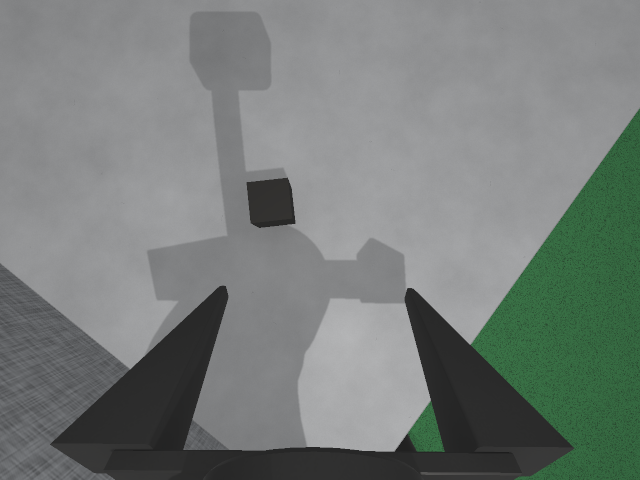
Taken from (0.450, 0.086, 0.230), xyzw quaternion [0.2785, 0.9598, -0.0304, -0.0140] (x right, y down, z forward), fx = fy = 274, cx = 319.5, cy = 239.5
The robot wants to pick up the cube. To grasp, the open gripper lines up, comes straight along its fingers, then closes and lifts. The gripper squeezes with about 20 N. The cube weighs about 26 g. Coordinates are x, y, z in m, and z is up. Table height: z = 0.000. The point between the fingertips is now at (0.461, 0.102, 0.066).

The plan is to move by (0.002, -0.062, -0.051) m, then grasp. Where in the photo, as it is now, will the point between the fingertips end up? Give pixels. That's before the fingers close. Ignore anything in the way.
(273, 218)

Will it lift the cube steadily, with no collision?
Yes.

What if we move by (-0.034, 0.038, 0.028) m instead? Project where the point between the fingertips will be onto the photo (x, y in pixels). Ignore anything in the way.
(415, 327)

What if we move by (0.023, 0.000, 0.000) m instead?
(283, 313)

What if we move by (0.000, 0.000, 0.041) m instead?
(316, 303)

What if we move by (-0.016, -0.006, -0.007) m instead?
(333, 268)

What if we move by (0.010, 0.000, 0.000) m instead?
(303, 301)

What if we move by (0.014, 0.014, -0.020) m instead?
(310, 317)

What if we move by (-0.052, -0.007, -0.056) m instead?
(366, 240)
